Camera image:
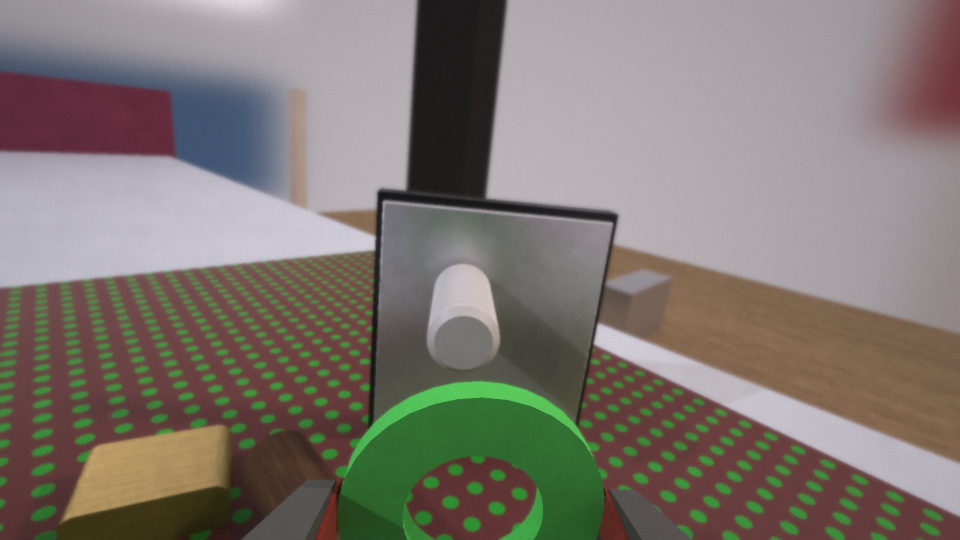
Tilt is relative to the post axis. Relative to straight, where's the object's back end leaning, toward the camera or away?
It's leaning toward the camera.
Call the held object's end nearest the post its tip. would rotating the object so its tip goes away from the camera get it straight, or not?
no
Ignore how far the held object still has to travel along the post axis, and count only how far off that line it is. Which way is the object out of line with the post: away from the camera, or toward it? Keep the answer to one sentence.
It is out of line away from the camera.
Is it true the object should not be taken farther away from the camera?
Yes
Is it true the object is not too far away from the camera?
No
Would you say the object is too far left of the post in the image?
No
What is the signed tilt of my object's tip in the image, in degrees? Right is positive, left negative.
-2°
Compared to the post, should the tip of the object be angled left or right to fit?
Right.
